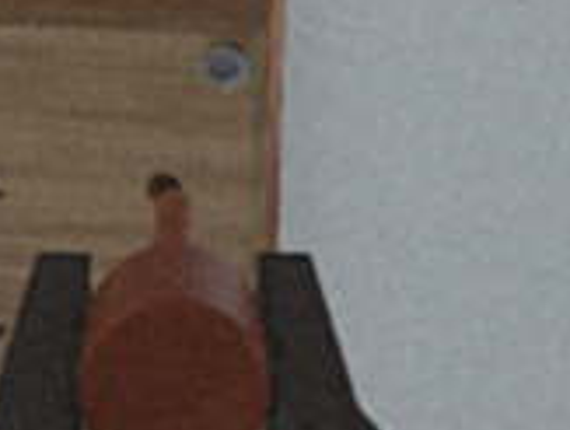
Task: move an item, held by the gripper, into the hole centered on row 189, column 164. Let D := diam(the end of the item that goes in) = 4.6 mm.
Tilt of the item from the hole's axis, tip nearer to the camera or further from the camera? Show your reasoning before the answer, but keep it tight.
If it were straight, the item would be seen about 32° from end-on
It's seen about 17° from end-on
Its back end leans 32 - 17 = 15° nearer to the camera, so its tip points further from the camera
Final answer: Further

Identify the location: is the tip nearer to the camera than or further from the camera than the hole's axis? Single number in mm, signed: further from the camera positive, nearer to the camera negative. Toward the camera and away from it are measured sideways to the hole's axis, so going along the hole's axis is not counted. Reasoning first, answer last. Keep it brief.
Tip at [173, 207], hole at [164, 189]
Gap along the axis ≈ 16.8 mm
Pushed straight in, it lands at [185, 136]
Its miss has a component of 56.4 px nearer to the camera
Scale that way ≈ 7.03 px/mm
Offset = 56.4 / 7.03 = 8.0 mm
Final answer: -8.0
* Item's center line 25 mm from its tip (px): [173, 283]
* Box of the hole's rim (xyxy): [145, 172, 183, 206]
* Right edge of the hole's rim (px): [182, 193]
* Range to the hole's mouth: 19.6 cm
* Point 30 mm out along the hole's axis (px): [137, 334]
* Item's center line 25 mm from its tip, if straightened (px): [151, 342]
